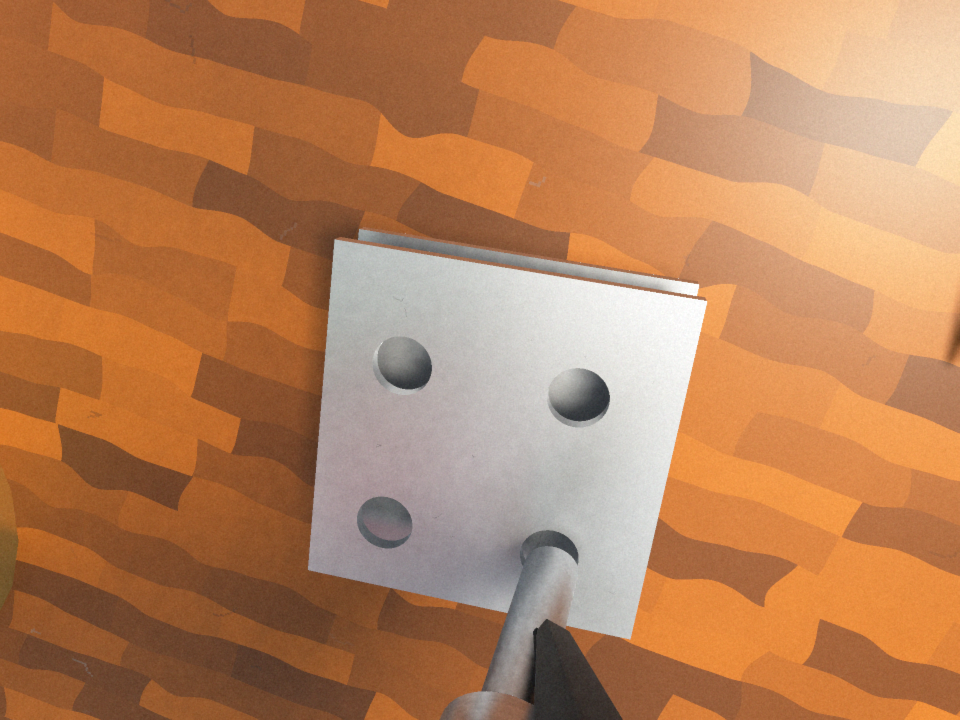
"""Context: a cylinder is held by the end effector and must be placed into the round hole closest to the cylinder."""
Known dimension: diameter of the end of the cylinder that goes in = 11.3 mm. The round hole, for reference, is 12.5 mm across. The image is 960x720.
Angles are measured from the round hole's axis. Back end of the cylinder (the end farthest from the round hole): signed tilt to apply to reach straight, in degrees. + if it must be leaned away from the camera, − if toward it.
-8°

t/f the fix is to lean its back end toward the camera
true

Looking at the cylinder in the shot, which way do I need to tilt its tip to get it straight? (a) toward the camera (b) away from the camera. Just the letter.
b

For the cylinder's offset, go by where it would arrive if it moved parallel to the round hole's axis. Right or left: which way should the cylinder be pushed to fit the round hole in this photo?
It should be pushed to the left.

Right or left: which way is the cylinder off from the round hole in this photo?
It's off to the right.

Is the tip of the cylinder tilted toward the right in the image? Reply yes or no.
yes

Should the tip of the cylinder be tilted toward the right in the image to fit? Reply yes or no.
no
